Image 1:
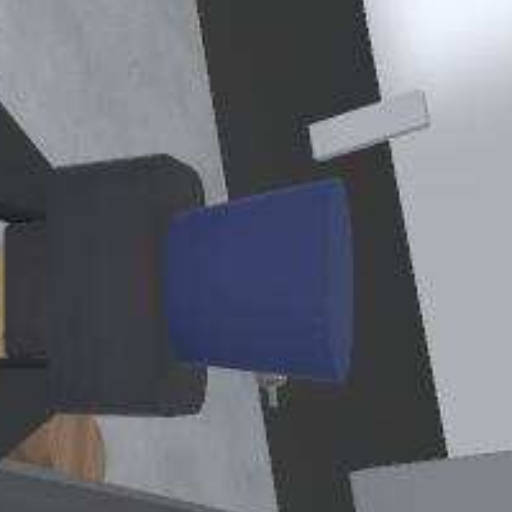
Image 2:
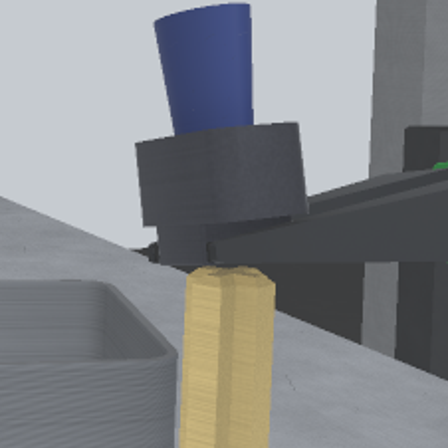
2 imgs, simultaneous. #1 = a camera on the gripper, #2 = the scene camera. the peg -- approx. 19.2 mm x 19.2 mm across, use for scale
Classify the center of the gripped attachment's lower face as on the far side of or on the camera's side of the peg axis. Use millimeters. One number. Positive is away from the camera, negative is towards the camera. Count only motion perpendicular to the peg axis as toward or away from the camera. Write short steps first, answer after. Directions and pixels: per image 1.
Image 1: leading end at (38, 295), peg at (21, 302)
Image 2: leading end at (227, 259), peg at (230, 271)
Let g be the gap along the axis, d the offset away from image 1's camera, and s the offset downward in image 1
s ≈ -0.4 mm
In image 1 it looks 3.4 mm out along the axis: 0.81 g + 0.58 d = 3.4
In image 2 it looks 2.5 mm out along the axis: 0.98 g - 0.12 d + 0.13 s = 2.5
Solving: g = 2.8 mm, d = 1.9 mm
So: 1.9

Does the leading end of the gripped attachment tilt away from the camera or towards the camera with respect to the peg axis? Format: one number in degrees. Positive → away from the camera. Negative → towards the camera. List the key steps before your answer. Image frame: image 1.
If it were straight, the gripped attachment would be seen about 56° from end-on
It's seen about 58° from end-on
Its back end leans 58 - 56 = 2° away from the camera, so its leading end points towards the camera
So: -2

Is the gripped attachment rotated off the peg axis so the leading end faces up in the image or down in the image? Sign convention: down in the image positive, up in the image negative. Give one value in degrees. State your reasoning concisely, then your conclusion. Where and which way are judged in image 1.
Leading end at (38, 295)
50 mm back along its center line: (302, 282)
If it were straight, that would be at (290, 225)
The difference has a component of 57.7 px down in the image
At about 6.27 px/mm, that's 57.7 / 6.27 = 9.2 mm
Its back end leans asin(9.2 / 50) = 11° that way, so its leading end points up in the image
So: -11

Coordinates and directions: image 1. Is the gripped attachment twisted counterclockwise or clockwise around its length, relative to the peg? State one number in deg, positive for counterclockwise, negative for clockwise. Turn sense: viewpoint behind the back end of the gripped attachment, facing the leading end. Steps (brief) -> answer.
Across its leading end, its midline runs from (38, 232) to (38, 358)
Matched to the peg, that would run from (22, 235) to (53, 352)
So it's rolled about 27° clockwise
So: -27

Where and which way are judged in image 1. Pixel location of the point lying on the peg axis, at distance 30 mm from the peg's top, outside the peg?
(161, 264)

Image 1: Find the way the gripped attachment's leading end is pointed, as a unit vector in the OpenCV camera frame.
[-0.90, 0.01, 0.44]

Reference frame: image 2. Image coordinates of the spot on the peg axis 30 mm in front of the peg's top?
(236, 139)

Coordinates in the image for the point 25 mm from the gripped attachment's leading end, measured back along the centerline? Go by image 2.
(215, 149)

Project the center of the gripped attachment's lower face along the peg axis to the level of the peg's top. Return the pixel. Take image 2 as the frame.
(226, 272)

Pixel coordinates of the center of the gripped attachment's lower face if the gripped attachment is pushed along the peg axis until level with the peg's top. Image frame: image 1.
(26, 298)
